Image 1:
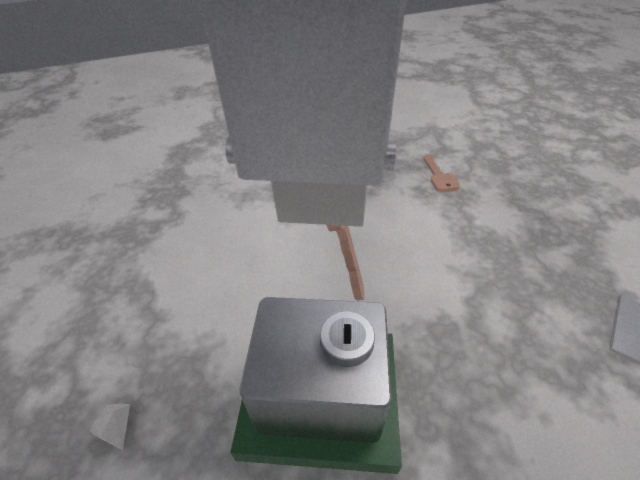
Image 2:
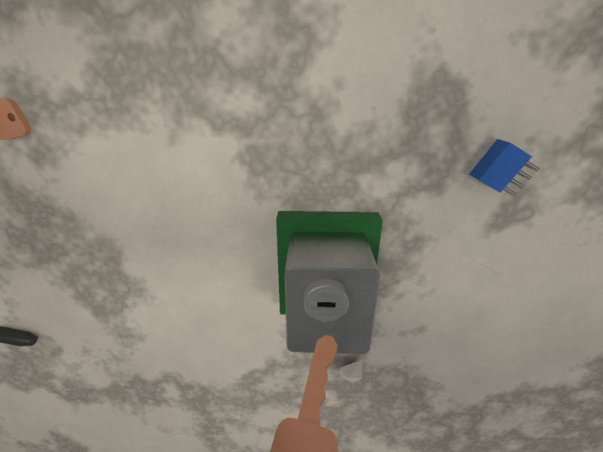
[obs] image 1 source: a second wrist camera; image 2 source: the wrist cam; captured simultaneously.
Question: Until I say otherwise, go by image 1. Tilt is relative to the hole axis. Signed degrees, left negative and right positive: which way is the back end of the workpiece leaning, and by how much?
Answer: -16°

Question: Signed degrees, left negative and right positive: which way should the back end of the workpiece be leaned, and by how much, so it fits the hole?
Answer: +16°

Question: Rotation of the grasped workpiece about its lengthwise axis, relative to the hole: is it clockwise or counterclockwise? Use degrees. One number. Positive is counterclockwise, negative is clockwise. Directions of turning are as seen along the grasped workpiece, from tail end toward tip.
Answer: -1

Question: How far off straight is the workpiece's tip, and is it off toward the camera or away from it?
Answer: 13°, toward the camera

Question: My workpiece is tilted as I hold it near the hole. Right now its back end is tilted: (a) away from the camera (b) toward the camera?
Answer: a

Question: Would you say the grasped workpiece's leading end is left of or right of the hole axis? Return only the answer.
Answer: right

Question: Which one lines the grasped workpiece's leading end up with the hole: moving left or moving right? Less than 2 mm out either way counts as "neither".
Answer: left
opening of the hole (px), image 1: [347, 333]
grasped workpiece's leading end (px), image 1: [360, 297]
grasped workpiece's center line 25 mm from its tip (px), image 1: [343, 233]
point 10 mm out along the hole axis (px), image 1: [348, 318]
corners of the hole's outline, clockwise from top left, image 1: [343, 323], [351, 324], [351, 344], [343, 343]
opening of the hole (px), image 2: [326, 304]
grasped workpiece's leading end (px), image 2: [329, 337]
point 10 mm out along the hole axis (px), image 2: [327, 320]
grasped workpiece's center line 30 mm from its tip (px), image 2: [309, 426]
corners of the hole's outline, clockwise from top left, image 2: [317, 301], [335, 302], [335, 307], [317, 306]
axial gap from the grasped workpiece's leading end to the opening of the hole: 22.8 mm
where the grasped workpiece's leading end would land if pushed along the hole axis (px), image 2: [326, 298]
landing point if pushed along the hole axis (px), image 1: [357, 334]
